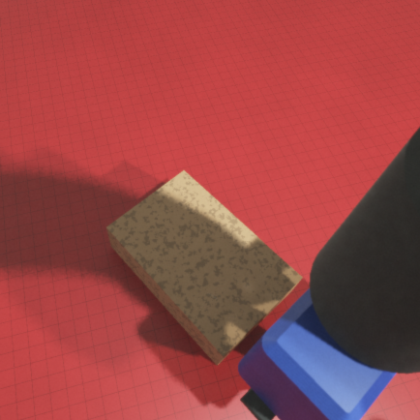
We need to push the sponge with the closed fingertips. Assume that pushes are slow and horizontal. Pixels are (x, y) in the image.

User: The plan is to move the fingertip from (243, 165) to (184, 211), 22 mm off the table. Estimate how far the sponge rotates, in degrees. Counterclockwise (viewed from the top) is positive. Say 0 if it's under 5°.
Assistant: 22
